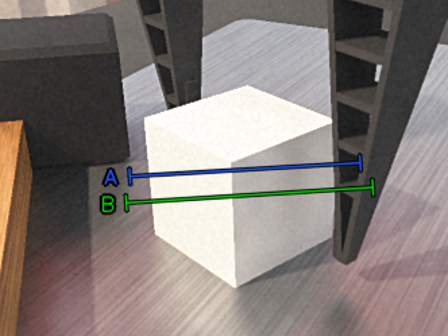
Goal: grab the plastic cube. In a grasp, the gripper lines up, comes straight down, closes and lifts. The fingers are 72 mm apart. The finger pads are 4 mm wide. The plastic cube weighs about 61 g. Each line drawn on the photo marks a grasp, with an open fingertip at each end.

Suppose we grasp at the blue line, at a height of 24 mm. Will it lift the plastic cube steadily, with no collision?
Yes.
